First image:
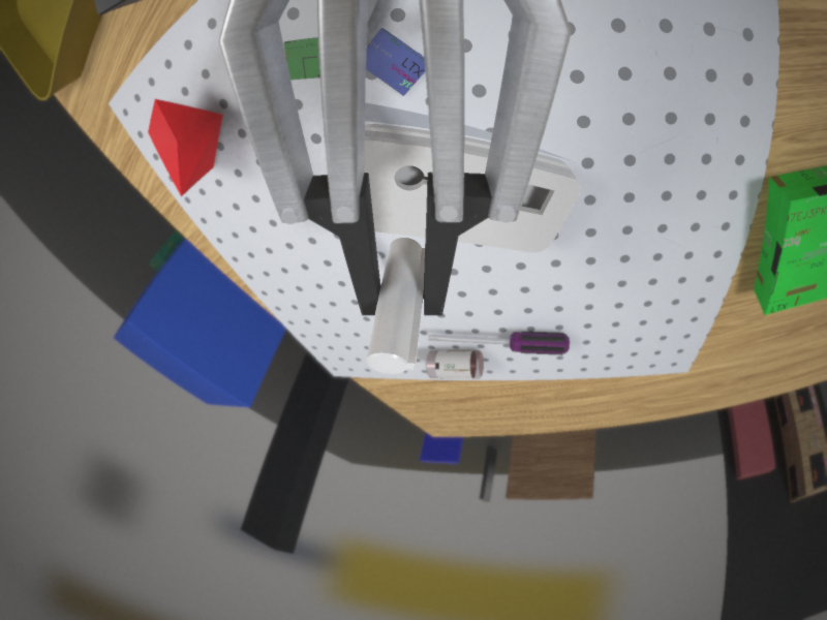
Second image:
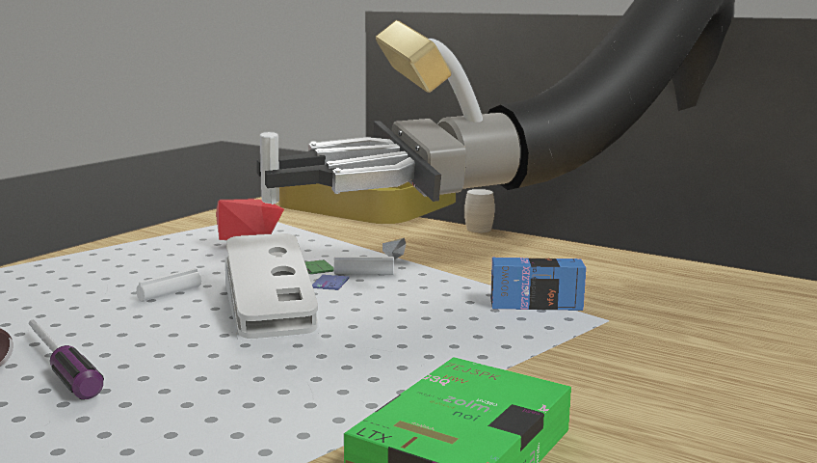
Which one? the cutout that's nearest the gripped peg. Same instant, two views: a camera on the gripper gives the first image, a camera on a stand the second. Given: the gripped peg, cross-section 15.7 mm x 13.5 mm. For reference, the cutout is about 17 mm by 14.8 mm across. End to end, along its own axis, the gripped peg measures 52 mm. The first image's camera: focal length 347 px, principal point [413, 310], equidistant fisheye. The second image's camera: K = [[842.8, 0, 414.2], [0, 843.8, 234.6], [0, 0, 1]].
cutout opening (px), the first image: [409, 178]
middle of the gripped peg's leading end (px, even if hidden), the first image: [405, 248]
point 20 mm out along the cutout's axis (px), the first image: [409, 202]
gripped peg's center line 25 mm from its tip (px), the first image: [397, 297]
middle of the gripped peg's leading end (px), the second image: [270, 200]
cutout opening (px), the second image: [277, 251]
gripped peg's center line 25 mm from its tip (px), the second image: [269, 169]
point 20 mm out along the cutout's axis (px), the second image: [277, 228]
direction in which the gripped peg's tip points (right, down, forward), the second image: [-0.04, 0.93, 0.37]
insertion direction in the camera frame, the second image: [-0.07, 0.89, 0.45]
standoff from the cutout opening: 44.4 mm
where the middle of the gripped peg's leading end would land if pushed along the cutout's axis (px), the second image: [270, 251]
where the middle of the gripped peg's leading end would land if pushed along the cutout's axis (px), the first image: [407, 186]
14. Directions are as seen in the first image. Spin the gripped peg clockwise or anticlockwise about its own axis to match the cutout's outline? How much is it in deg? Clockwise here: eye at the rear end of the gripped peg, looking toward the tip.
9.1 degrees clockwise
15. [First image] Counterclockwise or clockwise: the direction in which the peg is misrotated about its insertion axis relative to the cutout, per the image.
counterclockwise
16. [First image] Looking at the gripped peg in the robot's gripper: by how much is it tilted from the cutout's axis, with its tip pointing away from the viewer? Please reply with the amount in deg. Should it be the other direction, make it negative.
+0.6
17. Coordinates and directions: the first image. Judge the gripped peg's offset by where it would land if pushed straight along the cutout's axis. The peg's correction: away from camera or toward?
Toward the camera.
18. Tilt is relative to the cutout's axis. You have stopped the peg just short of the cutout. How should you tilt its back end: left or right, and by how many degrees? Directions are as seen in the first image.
Right, 5.8°
